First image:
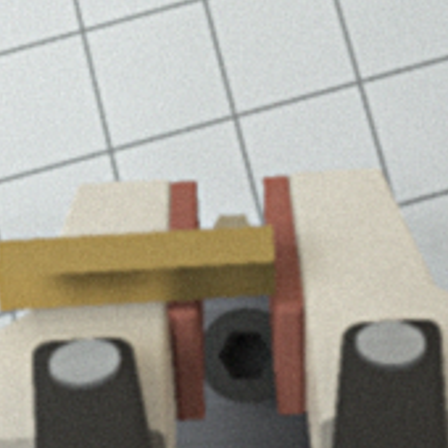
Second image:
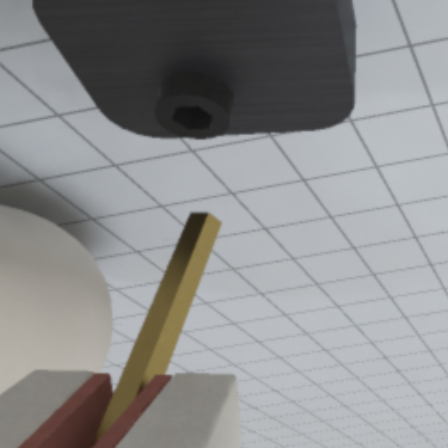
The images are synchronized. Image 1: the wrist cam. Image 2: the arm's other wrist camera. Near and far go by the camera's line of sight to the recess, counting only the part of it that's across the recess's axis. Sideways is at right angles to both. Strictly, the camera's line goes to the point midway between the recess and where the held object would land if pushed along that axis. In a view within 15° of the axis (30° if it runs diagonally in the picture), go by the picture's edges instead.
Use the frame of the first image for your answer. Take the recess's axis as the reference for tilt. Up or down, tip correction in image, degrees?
Down 9°
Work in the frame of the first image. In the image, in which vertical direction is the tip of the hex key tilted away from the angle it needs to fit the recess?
Up
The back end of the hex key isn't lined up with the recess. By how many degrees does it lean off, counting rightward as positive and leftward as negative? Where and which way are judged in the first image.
+7°
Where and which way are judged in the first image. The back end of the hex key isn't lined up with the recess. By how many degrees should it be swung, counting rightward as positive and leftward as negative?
-7°
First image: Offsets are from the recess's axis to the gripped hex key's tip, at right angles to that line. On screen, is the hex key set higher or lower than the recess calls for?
higher
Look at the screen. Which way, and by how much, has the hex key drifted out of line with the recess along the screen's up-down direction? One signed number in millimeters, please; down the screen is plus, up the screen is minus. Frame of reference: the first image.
-12.4 mm
